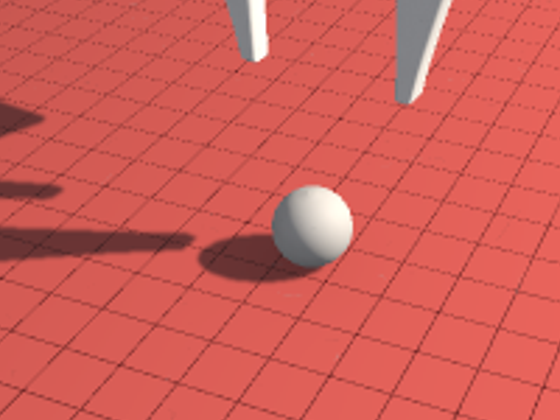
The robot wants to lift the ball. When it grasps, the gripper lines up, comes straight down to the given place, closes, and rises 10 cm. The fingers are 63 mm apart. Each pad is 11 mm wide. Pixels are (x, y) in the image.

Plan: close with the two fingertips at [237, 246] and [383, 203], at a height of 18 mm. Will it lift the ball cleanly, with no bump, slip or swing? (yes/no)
yes
